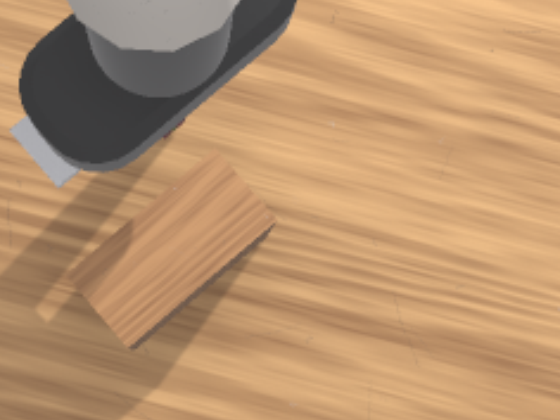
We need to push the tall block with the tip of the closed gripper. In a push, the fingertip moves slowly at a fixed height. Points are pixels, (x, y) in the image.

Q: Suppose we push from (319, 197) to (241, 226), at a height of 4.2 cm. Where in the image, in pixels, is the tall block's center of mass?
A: (172, 254)

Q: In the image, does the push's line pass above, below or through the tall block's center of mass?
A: Through it

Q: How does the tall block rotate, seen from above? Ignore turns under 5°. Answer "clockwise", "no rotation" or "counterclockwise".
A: no rotation
